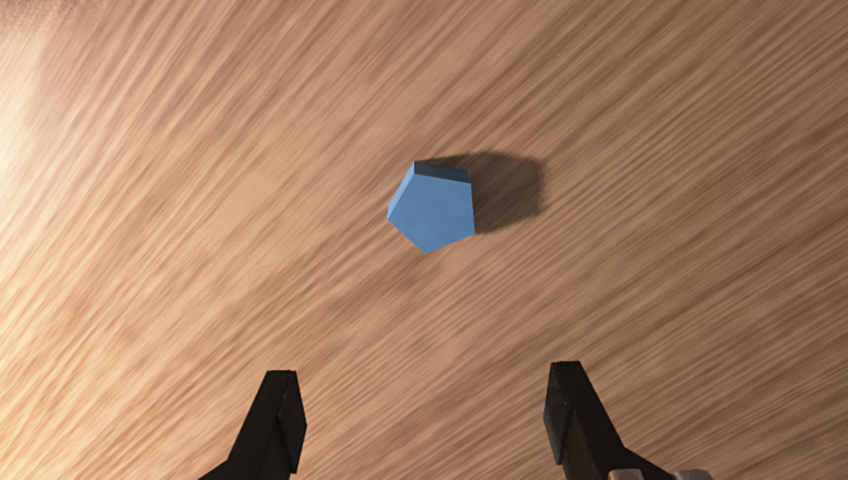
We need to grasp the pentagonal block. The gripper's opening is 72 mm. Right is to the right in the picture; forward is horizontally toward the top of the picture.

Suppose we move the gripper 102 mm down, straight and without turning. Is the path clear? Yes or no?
Yes
